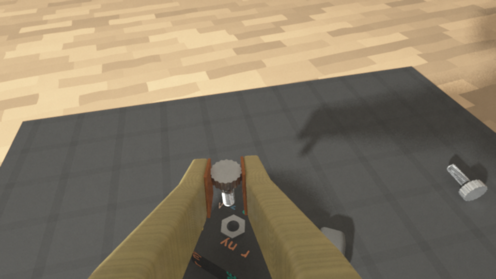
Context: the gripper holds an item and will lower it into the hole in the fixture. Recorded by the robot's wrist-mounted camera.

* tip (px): [228, 201]
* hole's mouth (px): [233, 226]
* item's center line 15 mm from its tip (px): [227, 181]
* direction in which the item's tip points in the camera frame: [0.02, 0.74, 0.67]
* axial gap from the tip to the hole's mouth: 18.8 mm
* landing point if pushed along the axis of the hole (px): [230, 222]

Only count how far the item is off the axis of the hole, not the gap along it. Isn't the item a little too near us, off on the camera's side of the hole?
No

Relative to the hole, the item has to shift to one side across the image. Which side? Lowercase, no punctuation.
right
